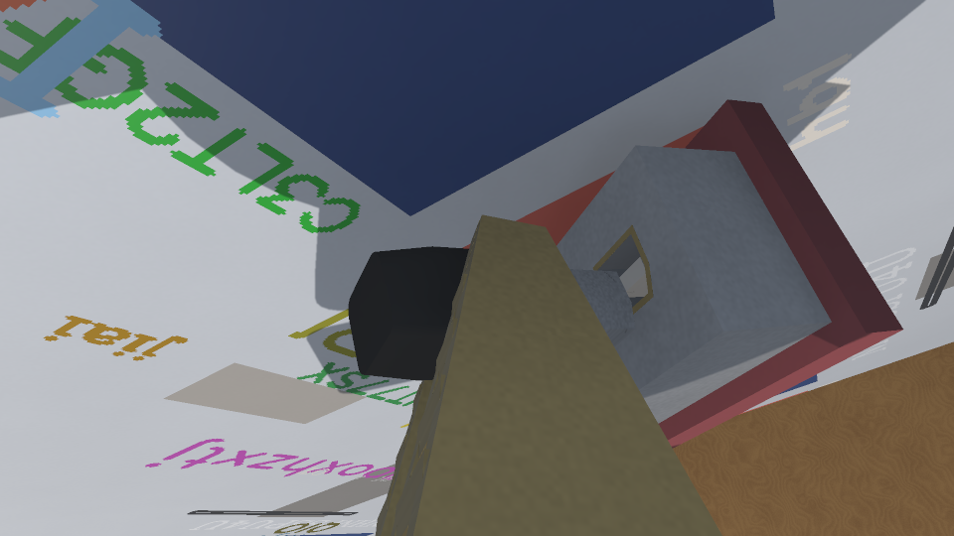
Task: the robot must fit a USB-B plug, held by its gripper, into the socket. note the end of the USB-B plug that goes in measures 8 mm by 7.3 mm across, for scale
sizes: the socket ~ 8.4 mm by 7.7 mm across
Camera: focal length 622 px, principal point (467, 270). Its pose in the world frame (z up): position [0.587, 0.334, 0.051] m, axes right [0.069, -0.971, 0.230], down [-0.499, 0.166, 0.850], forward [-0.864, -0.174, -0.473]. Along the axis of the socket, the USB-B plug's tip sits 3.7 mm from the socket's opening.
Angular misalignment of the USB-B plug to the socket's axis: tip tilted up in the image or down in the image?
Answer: down
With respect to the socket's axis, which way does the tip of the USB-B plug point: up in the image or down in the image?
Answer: down
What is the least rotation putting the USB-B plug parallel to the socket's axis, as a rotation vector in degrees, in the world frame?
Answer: [0, 0, 7]
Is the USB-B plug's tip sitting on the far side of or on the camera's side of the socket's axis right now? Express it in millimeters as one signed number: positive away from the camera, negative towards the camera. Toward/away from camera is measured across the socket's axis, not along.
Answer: -2
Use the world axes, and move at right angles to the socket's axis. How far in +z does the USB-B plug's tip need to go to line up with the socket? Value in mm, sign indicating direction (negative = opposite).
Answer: -5
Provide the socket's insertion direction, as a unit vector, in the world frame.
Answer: [-0.27, -0.96, 0.00]
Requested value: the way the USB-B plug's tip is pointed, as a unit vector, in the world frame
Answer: [-0.38, -0.93, 0.00]
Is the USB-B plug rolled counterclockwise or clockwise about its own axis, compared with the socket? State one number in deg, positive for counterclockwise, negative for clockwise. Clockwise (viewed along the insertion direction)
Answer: 4.8
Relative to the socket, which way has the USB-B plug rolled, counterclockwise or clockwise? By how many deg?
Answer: counterclockwise, 4.8°
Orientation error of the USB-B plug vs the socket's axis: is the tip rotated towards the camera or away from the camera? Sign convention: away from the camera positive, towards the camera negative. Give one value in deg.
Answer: 6.0
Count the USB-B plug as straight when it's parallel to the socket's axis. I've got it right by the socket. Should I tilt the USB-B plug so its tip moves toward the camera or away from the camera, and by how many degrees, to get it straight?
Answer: Tip toward the camera, 6.0°
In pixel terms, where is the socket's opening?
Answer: (624, 278)
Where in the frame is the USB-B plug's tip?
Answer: (610, 315)
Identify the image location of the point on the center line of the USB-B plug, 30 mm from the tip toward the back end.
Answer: (375, 314)
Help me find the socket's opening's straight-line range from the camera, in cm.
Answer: 8.1 cm
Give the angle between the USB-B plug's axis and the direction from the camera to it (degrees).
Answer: 47.9°
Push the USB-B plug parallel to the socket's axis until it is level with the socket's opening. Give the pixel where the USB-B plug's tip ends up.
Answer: (635, 313)
